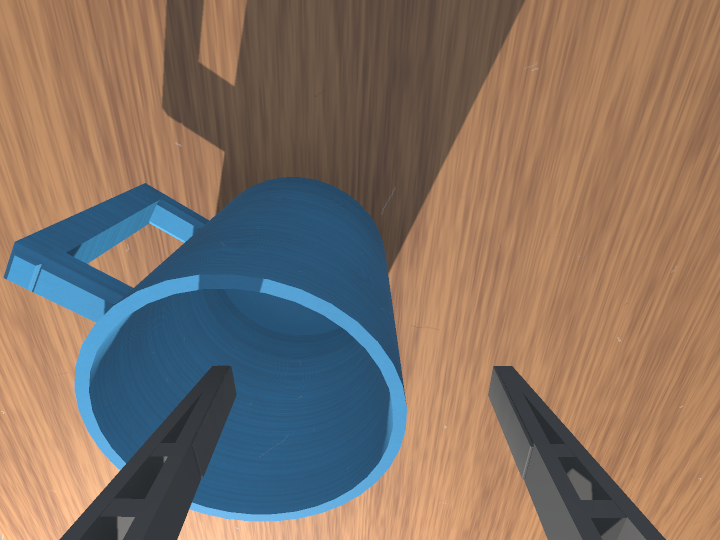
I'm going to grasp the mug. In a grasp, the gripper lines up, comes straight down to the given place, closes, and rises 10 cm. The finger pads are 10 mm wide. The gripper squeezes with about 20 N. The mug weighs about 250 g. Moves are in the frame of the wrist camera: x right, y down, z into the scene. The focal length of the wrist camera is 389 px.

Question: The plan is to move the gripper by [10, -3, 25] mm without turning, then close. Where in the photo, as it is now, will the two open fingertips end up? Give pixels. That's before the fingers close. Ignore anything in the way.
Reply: [285, 349] and [493, 349]

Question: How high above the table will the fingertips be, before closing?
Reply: 64 mm

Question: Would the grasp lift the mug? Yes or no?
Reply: Yes

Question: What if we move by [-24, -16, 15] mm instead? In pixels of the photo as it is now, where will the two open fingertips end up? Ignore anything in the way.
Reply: [175, 316] and [399, 316]

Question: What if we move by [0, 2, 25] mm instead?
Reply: [257, 365] and [465, 365]
